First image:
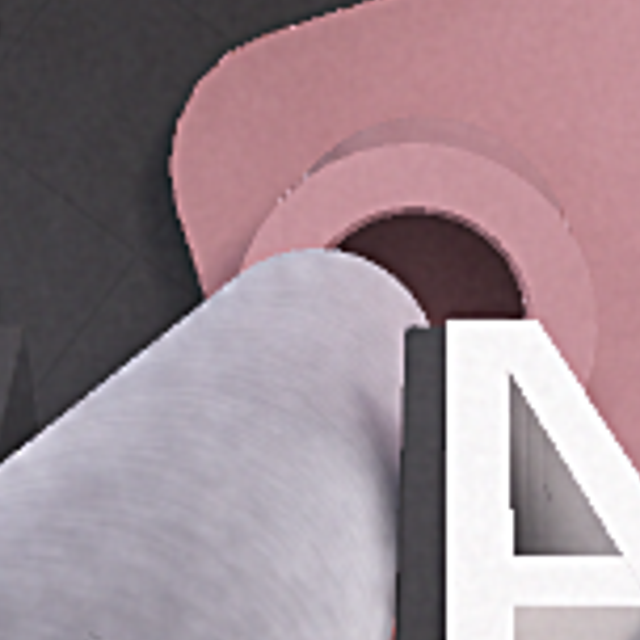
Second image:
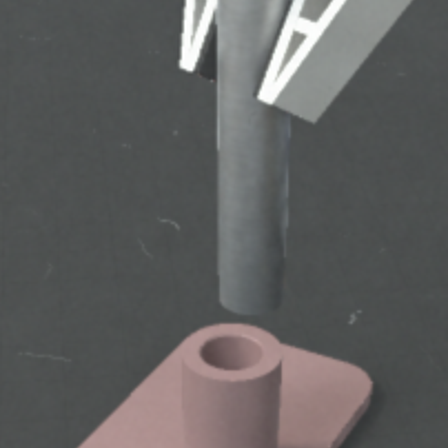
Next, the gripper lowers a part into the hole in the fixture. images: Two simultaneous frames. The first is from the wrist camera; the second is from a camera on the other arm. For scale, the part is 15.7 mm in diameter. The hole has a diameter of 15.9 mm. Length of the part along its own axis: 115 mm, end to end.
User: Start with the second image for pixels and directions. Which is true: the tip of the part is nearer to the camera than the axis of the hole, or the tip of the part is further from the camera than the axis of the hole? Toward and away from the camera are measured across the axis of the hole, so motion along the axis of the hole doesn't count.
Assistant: nearer
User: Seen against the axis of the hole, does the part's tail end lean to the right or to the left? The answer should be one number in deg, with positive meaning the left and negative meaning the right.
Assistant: 1
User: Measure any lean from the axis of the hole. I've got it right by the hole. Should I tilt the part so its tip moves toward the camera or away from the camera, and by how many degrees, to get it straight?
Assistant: Tip toward the camera, 2°
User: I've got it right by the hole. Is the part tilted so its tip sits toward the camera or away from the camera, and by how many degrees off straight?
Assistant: Tip away from the camera, 2°
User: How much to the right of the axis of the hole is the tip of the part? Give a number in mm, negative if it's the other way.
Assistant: 4.6
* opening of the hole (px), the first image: (414, 325)
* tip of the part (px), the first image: (314, 372)
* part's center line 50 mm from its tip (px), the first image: (229, 513)
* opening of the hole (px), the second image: (231, 351)
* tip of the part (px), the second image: (251, 296)
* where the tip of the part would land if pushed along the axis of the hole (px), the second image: (250, 360)
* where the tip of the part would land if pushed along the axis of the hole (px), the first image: (330, 333)
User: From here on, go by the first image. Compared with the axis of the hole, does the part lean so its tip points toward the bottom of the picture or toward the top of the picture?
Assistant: down
